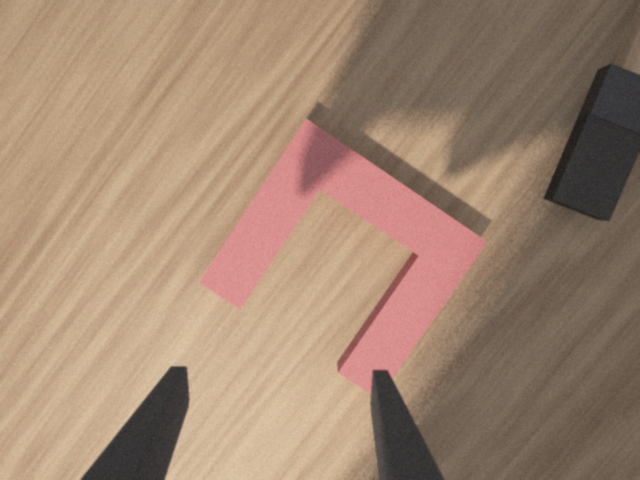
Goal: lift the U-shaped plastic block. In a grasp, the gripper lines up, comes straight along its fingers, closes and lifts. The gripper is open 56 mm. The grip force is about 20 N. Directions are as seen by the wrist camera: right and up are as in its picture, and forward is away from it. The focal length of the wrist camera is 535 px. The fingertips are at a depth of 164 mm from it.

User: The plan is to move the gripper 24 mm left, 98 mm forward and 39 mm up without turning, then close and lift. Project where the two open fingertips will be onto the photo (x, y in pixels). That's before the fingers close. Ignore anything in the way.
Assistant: (189, 250) and (303, 252)

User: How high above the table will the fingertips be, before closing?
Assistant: 20 mm

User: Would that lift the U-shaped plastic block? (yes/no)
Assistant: no

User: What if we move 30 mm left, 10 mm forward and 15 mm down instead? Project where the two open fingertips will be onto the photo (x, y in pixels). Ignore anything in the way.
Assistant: (104, 421) and (277, 423)

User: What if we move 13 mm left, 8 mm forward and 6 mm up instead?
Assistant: (153, 358) and (327, 361)

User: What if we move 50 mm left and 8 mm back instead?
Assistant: (9, 391) and (202, 394)
